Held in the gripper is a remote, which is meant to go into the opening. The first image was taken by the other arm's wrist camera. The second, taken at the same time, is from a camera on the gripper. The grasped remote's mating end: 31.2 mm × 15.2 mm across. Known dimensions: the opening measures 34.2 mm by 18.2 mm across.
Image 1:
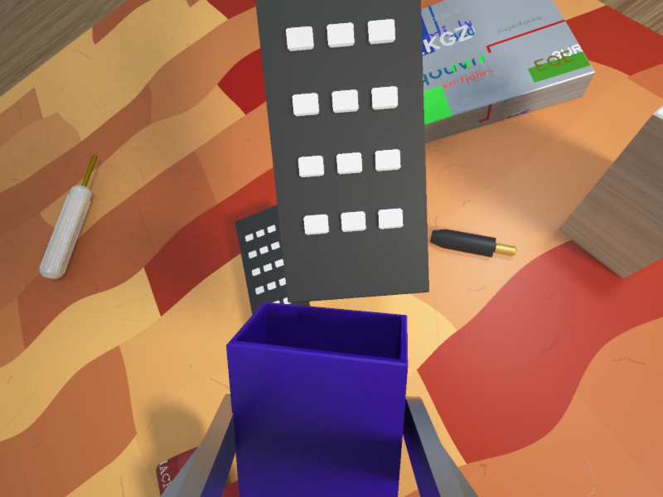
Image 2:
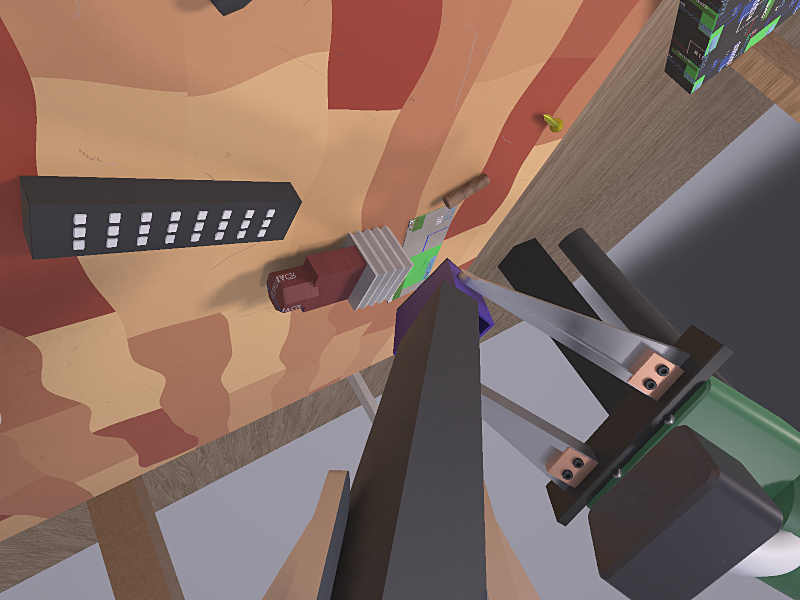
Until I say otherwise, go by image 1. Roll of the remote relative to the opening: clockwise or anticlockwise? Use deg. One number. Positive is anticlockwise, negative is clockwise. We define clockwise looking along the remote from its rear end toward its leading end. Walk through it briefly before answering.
Across its leading end, its midline runs from (291, 292) to (420, 282)
Matched to the opening, that would run from (294, 288) to (422, 286)
So it's rolled about 11° anticlockwise
Final answer: 11
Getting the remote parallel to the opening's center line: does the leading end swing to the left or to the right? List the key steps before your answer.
Leading end at (356, 287)
50 mm back along its center line: (340, 64)
If it were straight, that would be at (362, 57)
The difference has a component of 21.2 px to the left
At about 4.82 px/mm, that's 21.2 / 4.82 = 4.4 mm
Its rear end leans asin(4.4 / 50) = 5° that way, so its leading end points to the right
Final answer: Left
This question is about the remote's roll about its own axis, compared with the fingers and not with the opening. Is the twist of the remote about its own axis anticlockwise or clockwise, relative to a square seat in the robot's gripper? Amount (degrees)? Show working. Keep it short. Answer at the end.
Across its leading end, its midline runs from (291, 292) to (420, 282)
Square in the fingers, that would run from (297, 303) to (405, 275)
So it's rolled about 30° clockwise
Final answer: Clockwise, 30°
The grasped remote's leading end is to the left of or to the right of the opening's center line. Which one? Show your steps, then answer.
Leading end at (356, 287), opening at (323, 327)
Gap along the axis ≈ 6.4 mm
Pushed straight in, it lands at (355, 311)
Its miss has a component of 31.3 px to the right
Scale that way ≈ 4.24 px/mm
Offset = 31.3 / 4.24 = 7.4 mm
Final answer: Right
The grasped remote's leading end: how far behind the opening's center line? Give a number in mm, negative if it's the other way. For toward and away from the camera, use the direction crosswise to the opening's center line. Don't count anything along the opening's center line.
8.1
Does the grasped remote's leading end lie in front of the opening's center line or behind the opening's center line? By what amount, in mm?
Behind, 8.1 mm
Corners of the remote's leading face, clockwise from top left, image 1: (294, 283), (413, 274), (429, 292), (287, 303)
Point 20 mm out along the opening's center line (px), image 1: (323, 242)
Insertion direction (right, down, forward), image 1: [-0.01, 0.96, 0.29]
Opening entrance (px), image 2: (443, 339)
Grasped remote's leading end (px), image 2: (437, 322)
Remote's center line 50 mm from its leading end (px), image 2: (424, 399)
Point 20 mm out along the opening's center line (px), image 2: (446, 364)
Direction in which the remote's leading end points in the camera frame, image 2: [0.15, -0.37, 0.91]
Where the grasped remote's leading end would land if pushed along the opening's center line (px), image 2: (436, 315)
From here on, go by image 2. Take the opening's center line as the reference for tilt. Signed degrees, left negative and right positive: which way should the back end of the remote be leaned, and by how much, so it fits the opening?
+8°
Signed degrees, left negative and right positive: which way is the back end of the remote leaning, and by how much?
-8°
